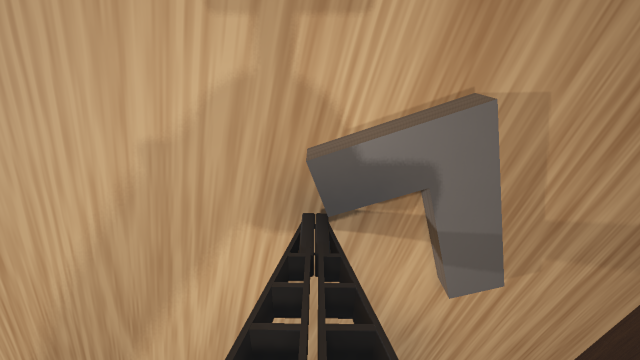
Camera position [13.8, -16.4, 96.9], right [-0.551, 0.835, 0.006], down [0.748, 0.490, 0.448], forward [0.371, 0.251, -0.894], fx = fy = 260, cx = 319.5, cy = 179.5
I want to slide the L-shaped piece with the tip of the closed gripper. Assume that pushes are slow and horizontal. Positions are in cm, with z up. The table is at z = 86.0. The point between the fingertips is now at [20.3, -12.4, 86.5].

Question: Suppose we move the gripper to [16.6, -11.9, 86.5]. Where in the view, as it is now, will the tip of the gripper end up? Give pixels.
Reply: [368, 170]

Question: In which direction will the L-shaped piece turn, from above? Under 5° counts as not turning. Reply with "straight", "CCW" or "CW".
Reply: CW
